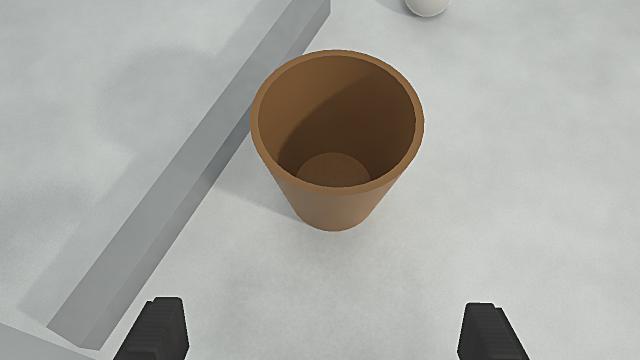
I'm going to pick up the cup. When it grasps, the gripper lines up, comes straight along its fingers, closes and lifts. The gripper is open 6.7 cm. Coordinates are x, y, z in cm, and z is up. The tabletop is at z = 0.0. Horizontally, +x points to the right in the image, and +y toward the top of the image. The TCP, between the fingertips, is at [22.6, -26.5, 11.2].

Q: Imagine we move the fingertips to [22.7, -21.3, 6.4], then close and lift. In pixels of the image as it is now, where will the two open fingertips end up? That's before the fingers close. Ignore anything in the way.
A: [239, 203] and [406, 206]

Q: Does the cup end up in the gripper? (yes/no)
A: no
